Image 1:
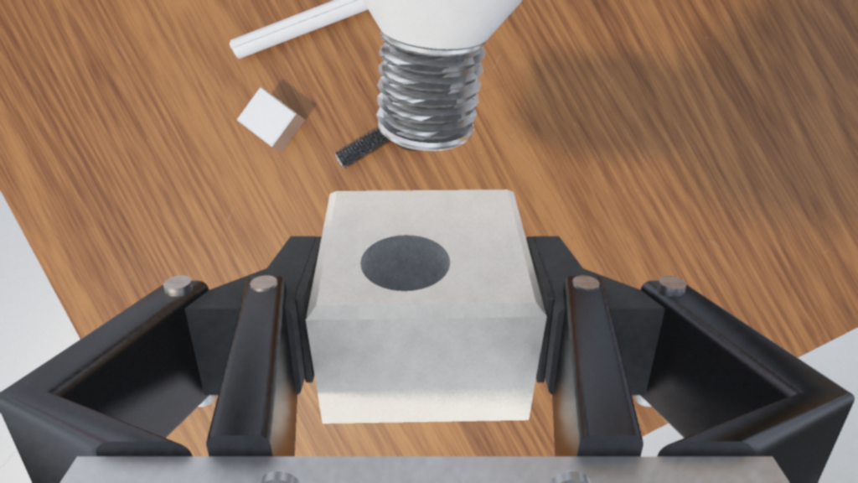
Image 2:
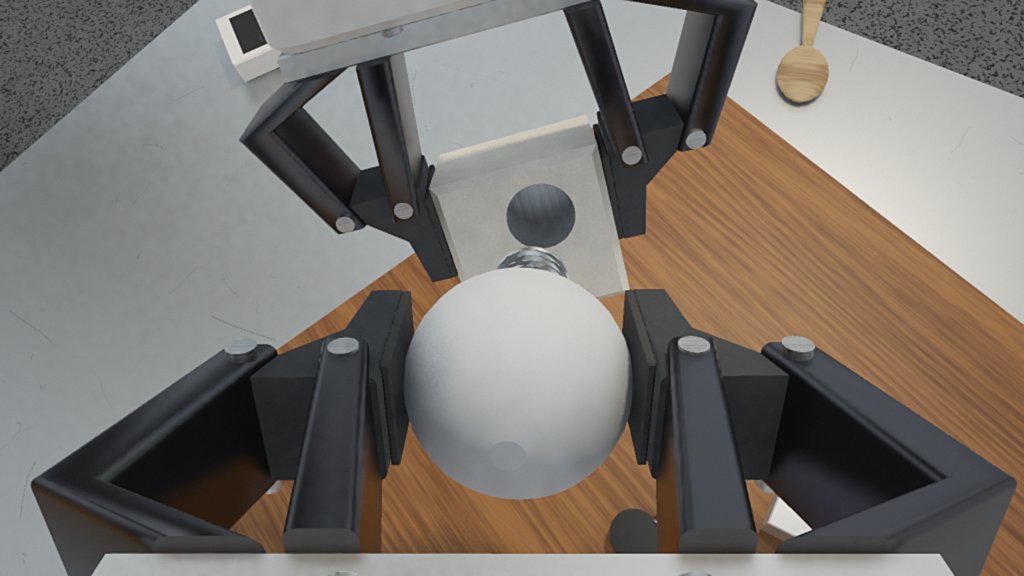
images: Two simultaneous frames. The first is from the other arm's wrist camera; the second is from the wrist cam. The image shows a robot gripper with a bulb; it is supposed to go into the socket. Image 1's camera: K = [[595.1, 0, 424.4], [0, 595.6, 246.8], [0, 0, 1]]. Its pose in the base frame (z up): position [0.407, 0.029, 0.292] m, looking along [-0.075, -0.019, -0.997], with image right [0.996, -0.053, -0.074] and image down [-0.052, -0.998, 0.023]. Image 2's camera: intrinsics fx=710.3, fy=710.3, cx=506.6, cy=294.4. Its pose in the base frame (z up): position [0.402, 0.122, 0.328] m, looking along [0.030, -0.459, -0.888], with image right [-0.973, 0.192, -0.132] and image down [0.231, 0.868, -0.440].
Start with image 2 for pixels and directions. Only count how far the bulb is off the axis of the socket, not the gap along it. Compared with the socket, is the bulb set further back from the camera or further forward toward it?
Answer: Further back

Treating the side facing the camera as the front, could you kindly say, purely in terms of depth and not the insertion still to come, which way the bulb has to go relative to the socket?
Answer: Toward the front

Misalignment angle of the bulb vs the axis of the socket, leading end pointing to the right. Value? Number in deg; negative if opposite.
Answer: 4.6
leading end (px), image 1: (425, 128)
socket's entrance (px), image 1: (405, 261)
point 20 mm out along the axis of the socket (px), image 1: (403, 171)
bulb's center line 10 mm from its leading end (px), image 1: (430, 72)
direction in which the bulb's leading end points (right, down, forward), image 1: [-0.08, 0.78, 0.62]
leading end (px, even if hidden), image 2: (531, 279)
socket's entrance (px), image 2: (540, 216)
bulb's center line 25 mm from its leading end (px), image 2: (523, 337)
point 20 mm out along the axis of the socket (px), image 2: (543, 249)
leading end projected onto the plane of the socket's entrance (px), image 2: (529, 233)
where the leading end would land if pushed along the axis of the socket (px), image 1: (424, 249)

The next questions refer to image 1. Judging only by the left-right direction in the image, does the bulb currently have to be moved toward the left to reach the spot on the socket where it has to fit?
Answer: Yes
